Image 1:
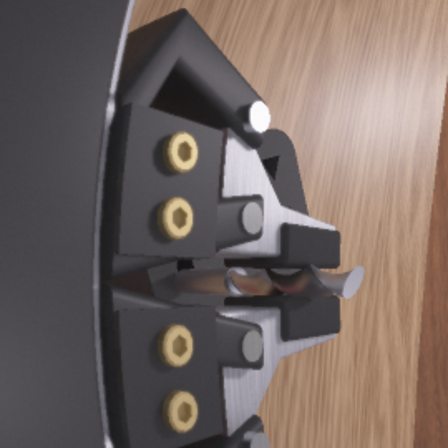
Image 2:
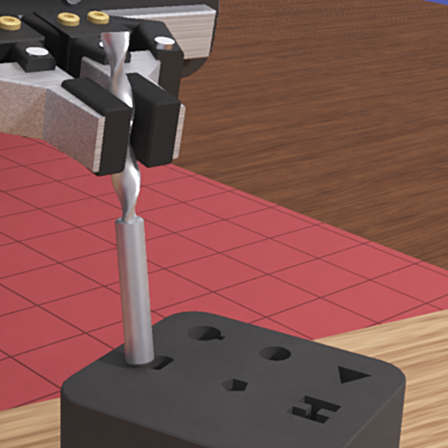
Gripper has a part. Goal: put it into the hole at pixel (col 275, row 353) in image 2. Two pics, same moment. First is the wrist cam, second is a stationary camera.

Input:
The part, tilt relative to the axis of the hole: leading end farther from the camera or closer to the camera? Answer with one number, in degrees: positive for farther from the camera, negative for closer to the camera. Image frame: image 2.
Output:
-8
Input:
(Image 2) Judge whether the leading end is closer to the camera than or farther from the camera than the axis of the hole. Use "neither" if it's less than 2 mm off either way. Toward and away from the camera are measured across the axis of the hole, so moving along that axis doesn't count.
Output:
Closer
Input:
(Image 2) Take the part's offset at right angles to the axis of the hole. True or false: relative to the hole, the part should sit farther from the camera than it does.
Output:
True
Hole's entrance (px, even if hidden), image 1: (223, 179)
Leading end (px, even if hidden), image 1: (184, 281)
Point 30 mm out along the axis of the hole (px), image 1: (293, 165)
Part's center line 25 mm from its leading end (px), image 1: (222, 281)
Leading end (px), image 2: (140, 362)
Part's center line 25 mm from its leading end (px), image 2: (131, 252)
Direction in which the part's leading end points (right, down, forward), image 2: [0.04, 0.98, 0.18]
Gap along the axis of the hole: 0.8 mm
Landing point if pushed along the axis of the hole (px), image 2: (139, 365)
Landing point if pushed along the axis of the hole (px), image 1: (182, 281)
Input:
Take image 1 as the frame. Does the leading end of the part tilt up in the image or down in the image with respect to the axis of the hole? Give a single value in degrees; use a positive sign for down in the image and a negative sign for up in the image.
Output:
2
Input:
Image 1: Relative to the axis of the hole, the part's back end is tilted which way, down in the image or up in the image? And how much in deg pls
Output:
2 degrees up
